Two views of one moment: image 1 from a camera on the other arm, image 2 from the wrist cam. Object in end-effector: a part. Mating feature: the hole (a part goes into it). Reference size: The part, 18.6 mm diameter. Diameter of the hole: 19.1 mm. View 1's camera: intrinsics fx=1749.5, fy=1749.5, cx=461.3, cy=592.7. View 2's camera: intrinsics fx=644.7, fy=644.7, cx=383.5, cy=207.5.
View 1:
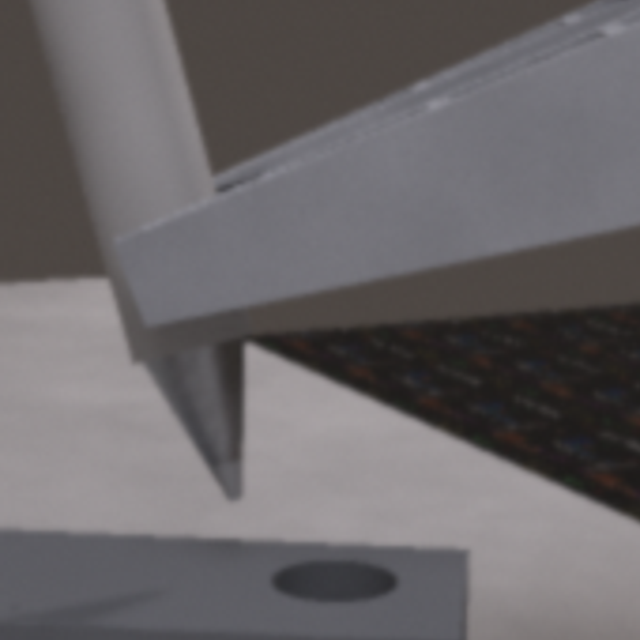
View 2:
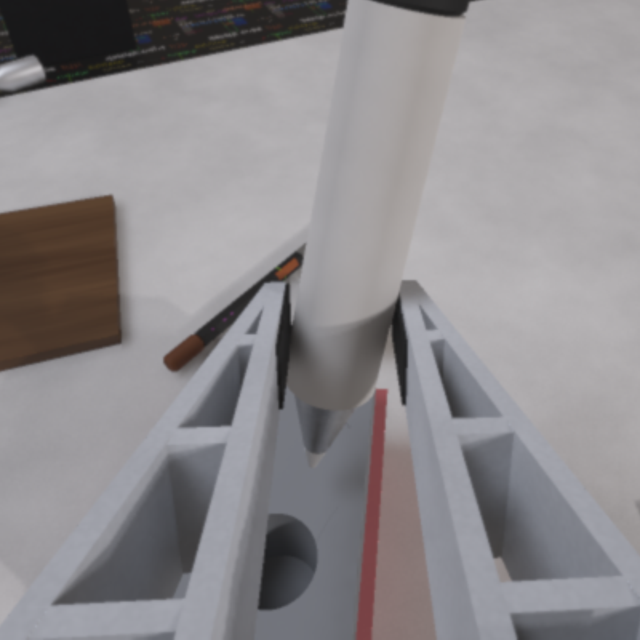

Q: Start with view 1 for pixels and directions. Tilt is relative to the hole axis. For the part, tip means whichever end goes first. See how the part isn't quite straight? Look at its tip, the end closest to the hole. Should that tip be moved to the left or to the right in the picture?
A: Left

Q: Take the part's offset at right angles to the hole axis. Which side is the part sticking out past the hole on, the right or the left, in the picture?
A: left

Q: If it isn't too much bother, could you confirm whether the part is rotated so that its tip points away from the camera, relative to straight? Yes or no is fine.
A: No

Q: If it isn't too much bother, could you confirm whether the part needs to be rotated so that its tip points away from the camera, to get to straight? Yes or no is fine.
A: Yes

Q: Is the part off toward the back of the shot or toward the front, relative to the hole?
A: Toward the back

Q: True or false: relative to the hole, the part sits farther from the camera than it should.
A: True
